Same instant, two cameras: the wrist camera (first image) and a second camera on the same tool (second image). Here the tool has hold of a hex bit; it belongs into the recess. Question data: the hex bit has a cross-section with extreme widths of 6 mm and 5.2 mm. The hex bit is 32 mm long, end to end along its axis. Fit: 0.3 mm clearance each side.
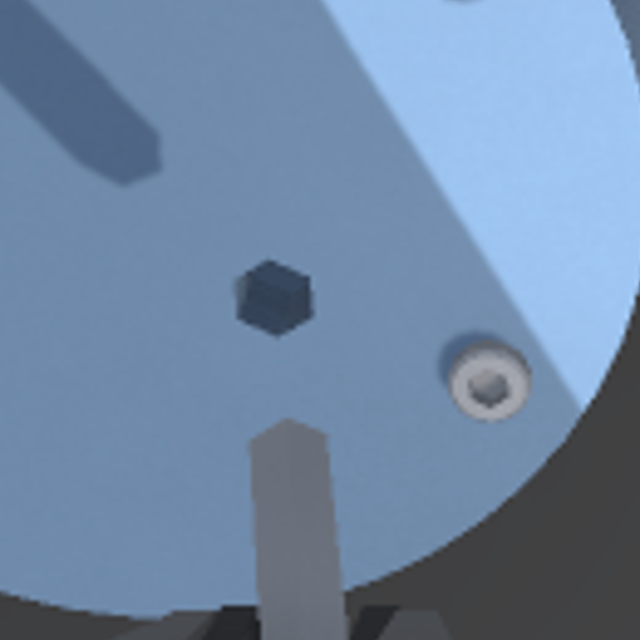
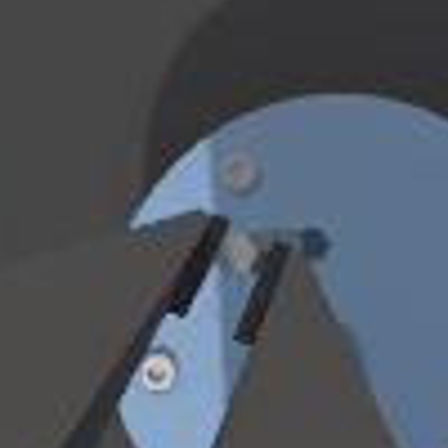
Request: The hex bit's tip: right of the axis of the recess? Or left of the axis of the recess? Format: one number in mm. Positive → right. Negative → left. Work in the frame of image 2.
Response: -4
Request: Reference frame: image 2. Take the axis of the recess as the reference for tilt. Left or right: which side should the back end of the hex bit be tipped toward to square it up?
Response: Right
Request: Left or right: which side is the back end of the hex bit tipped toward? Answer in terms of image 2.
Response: Left
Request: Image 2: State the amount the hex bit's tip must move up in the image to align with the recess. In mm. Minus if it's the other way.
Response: -2
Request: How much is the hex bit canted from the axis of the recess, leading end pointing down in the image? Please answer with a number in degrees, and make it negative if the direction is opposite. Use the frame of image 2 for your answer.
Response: 3
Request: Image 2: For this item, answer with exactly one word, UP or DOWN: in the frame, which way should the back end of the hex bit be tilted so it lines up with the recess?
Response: DOWN
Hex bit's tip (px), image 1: [289, 453]
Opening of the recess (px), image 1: [273, 298]
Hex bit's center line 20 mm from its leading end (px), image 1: [301, 609]
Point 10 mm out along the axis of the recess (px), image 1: [253, 362]
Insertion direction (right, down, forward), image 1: [-0.01, -0.40, 0.92]
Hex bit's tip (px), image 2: [285, 246]
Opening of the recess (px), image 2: [311, 246]
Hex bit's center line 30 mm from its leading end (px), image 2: [238, 254]
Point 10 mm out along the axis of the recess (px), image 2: [311, 251]
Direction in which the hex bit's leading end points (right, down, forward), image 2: [0.07, 0.15, 0.99]
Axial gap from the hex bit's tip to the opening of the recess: 22 mm
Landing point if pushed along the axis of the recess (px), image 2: [288, 234]
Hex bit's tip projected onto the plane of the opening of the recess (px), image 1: [330, 302]
